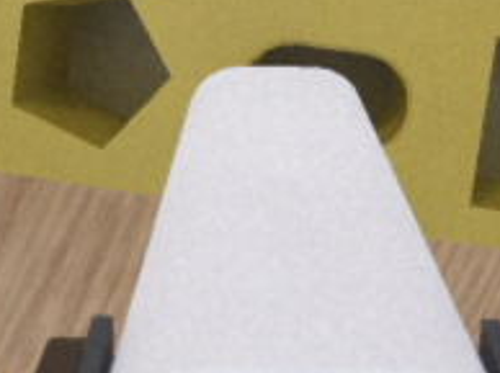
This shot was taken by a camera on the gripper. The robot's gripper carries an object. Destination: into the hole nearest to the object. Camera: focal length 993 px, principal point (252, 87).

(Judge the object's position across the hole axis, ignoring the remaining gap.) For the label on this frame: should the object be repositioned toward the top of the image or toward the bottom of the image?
Top
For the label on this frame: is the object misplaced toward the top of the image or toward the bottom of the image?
Bottom
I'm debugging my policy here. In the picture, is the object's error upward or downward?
Downward
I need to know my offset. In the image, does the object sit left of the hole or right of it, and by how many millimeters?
Left of it, 9.6 mm
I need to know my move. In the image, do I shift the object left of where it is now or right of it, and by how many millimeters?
Right of it, 9.6 mm
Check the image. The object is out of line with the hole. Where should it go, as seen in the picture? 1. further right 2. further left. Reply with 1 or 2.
1
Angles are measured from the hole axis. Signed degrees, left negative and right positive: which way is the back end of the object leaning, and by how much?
+4°
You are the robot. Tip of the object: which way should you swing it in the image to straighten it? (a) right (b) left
a
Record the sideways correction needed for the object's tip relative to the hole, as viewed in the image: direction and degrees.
Right, 4°
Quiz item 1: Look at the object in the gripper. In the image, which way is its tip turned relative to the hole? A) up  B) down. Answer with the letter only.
A
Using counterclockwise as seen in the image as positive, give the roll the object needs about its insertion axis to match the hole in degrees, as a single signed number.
-7
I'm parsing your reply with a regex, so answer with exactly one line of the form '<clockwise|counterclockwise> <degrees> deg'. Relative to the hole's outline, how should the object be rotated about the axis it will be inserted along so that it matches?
clockwise 7 deg
